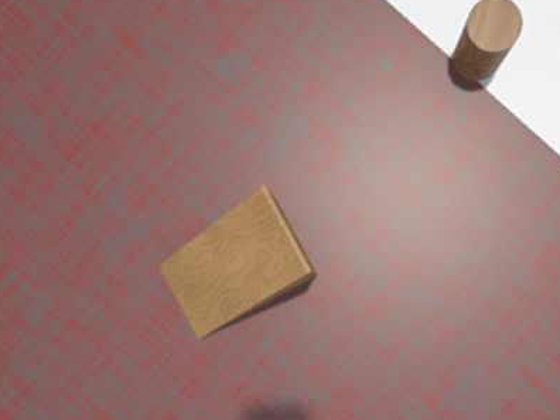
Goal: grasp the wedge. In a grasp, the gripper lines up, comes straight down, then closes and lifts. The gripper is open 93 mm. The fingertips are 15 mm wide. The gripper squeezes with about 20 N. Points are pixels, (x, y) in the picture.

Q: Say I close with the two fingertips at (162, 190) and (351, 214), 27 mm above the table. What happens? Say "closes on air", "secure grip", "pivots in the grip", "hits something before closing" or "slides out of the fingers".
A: slides out of the fingers
